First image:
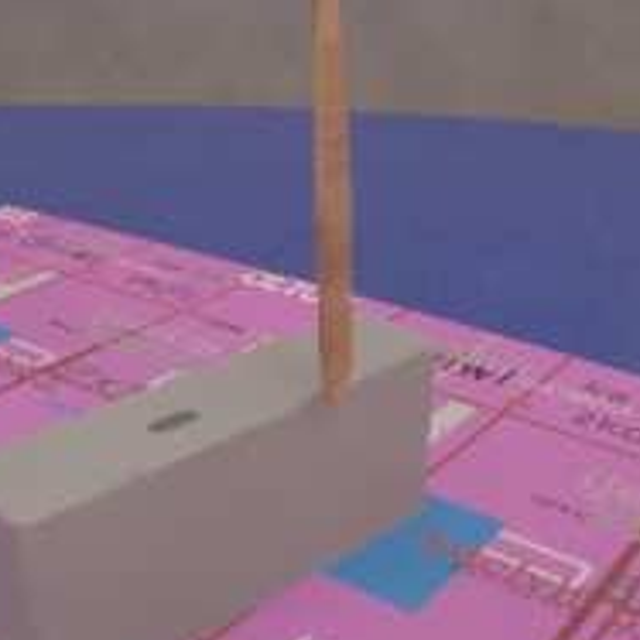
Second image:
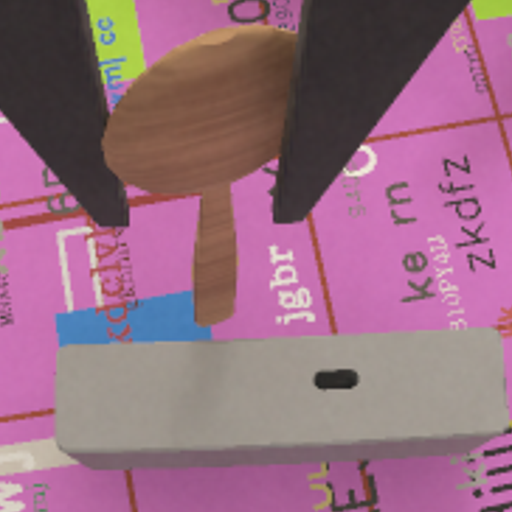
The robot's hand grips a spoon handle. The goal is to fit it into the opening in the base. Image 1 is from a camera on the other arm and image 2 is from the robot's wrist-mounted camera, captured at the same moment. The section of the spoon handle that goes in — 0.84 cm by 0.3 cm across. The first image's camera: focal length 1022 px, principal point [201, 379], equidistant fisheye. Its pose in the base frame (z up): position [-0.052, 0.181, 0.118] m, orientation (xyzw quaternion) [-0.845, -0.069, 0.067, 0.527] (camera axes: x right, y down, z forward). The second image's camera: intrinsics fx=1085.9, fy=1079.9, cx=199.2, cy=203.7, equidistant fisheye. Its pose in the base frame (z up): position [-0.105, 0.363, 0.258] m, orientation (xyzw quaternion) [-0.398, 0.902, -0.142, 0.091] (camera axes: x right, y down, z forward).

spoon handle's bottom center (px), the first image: [336, 397]
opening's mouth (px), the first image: [173, 421]
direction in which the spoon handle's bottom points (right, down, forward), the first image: [0.07, 0.88, 0.46]
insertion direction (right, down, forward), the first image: [0.04, 0.90, 0.44]
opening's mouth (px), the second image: [336, 379]
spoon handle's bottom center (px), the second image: [214, 320]
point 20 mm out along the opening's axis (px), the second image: [343, 361]
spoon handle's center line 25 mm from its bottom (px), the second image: [214, 288]
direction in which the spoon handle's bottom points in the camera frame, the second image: [0.01, 0.33, 0.94]
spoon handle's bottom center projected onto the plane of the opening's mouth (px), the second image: [214, 320]
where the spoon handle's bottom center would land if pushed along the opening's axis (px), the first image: [336, 401]
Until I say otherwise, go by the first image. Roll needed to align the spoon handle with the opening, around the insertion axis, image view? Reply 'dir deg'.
cw 17
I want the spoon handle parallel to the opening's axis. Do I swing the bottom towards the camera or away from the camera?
towards
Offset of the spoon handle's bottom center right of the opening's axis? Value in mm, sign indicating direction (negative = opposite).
+27.3
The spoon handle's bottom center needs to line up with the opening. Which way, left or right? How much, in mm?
27.3 mm left
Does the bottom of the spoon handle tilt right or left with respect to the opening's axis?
right
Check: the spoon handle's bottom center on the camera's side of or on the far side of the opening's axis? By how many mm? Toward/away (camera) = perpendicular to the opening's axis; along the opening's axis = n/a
6.0 mm to the far side
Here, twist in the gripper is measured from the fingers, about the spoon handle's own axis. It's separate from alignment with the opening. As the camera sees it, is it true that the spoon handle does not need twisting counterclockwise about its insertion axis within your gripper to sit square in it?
Yes
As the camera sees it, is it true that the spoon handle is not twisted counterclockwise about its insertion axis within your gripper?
No
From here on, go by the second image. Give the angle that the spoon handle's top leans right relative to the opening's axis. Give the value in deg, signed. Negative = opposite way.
+2
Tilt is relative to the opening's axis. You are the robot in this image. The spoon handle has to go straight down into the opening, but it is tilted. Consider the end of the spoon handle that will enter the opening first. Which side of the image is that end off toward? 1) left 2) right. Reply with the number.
1
